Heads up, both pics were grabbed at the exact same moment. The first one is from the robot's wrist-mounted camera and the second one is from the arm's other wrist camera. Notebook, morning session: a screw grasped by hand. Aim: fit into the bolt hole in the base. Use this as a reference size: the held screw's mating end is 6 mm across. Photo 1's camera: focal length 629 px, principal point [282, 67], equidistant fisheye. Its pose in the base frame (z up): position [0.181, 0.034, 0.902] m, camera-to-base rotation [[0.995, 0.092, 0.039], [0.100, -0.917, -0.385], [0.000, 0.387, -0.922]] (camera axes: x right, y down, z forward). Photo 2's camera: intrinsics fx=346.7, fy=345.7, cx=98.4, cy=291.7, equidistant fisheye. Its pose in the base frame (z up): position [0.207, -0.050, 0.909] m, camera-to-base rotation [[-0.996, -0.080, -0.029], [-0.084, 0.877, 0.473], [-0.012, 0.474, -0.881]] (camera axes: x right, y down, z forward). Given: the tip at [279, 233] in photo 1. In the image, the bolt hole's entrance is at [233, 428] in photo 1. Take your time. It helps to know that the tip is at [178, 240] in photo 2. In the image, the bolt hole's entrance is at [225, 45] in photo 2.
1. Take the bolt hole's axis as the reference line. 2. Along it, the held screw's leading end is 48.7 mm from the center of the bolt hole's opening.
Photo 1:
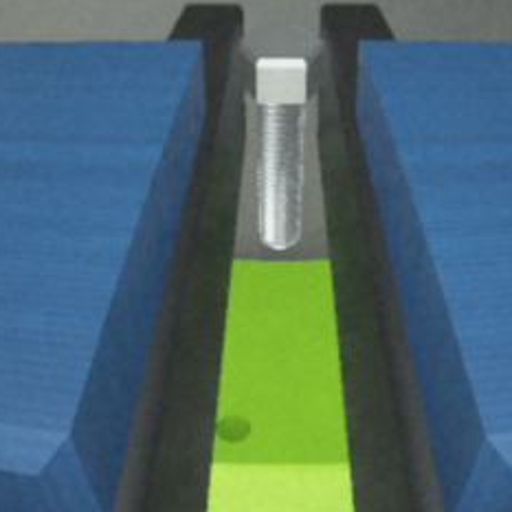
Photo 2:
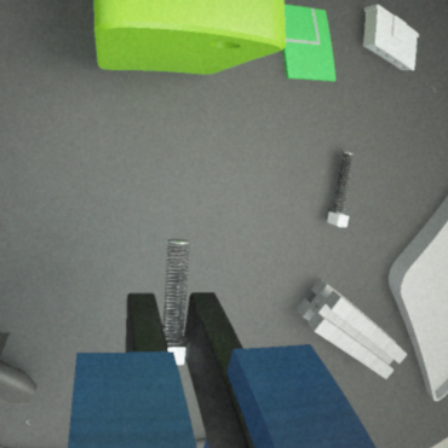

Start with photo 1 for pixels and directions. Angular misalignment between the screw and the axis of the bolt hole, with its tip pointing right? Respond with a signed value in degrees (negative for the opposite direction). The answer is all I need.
0.2
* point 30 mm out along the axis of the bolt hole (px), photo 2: [221, 169]
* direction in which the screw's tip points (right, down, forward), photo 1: [-0.01, 0.83, 0.55]
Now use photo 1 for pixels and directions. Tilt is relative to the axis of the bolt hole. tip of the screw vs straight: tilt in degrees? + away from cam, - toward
+10.6°
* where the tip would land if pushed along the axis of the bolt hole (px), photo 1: [280, 423]
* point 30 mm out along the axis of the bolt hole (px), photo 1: [223, 326]
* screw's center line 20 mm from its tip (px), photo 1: [280, 129]
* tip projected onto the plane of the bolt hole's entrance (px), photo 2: [185, 41]
